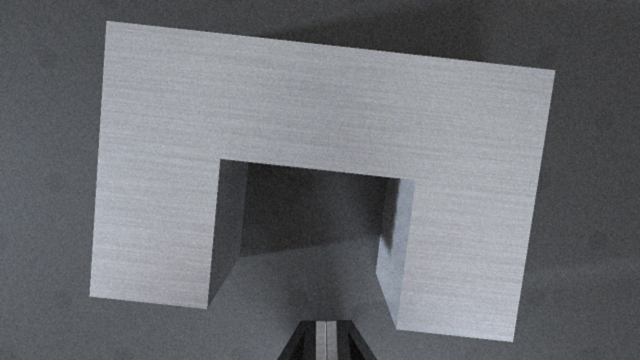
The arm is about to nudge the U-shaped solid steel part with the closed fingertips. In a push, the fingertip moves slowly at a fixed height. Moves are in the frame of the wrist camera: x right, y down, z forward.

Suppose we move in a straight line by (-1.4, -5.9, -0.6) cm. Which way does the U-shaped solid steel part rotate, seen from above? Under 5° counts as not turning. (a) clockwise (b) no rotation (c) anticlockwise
a

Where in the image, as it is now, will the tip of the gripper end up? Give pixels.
(263, 93)

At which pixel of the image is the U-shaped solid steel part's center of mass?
(319, 159)
